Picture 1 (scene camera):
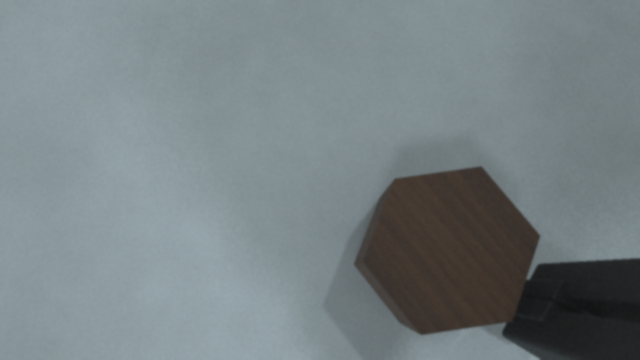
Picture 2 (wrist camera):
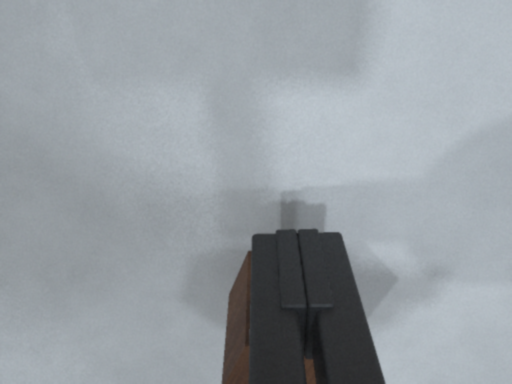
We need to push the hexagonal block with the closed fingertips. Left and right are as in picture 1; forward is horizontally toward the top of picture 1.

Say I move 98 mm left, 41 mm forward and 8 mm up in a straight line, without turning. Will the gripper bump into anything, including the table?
Yes
